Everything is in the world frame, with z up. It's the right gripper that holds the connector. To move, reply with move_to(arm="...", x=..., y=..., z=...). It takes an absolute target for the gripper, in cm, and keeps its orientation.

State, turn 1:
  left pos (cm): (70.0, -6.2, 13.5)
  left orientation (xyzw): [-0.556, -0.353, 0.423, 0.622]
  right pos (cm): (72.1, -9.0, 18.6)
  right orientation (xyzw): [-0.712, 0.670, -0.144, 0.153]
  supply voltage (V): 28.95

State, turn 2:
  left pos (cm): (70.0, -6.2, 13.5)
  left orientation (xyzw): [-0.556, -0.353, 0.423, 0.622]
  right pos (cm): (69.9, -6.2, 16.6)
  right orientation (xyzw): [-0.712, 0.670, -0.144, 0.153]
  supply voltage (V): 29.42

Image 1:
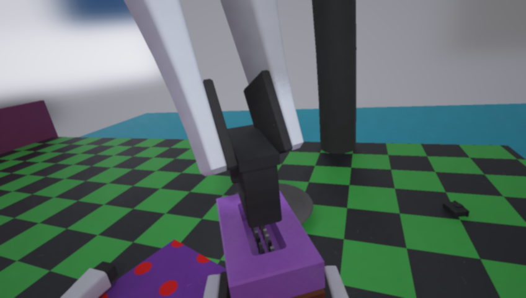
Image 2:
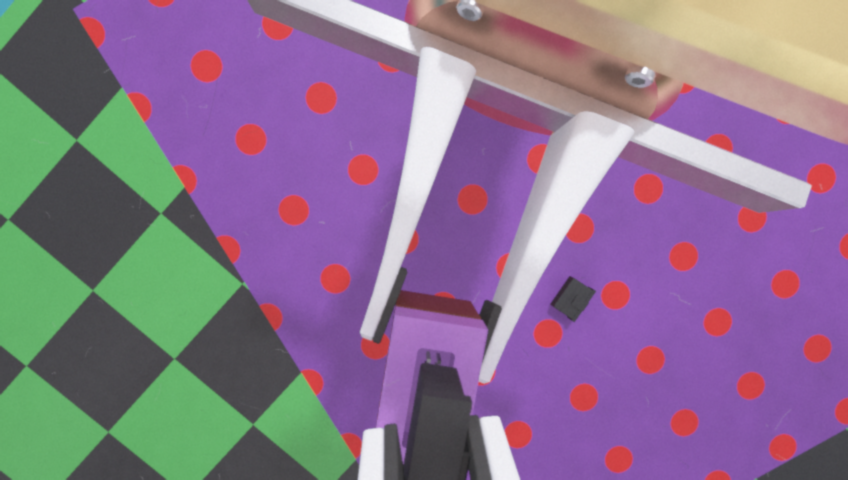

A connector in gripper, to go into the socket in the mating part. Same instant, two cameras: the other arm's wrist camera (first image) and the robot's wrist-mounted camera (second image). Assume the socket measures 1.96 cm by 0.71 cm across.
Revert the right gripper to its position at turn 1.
move_to(arm="right", x=72.1, y=-9.0, z=18.6)
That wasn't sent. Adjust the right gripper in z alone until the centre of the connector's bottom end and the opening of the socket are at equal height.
move_to(arm="right", x=69.9, y=-6.2, z=16.0)
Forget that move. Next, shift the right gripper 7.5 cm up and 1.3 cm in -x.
move_to(arm="right", x=68.6, y=-6.2, z=24.1)
